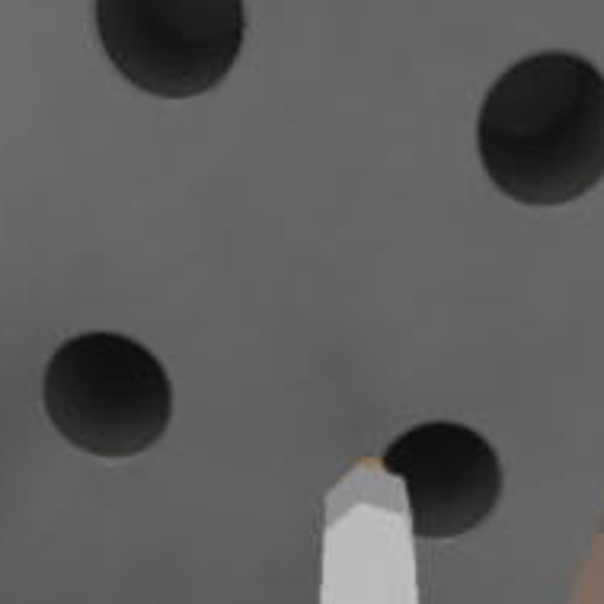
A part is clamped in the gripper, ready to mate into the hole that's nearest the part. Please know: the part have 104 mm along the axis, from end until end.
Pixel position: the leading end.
[369, 458]
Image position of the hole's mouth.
[439, 483]
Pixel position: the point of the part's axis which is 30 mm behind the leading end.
[370, 595]
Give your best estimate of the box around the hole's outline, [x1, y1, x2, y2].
[378, 424, 500, 540]
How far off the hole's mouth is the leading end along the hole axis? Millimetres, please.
2 mm
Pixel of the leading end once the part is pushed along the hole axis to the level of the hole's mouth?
[369, 450]
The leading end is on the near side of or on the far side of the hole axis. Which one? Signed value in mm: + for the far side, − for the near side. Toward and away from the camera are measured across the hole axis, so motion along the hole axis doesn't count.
-4
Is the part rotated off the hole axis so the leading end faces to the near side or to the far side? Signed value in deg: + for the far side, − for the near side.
1.6
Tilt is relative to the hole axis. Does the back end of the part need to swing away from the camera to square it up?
Yes
